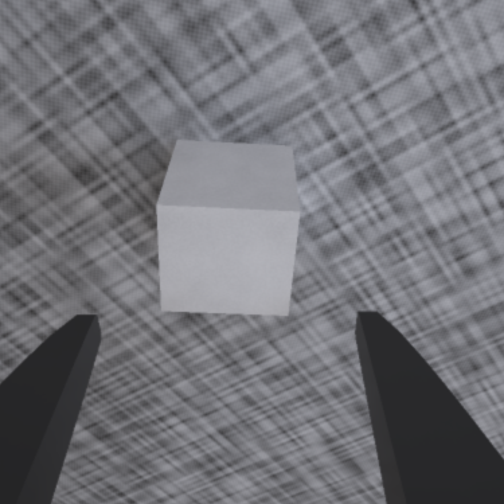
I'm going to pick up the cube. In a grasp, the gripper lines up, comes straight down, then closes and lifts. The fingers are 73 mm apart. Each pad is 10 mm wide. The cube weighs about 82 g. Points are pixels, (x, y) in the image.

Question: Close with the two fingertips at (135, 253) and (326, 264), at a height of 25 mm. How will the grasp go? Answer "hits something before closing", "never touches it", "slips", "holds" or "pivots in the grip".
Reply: holds
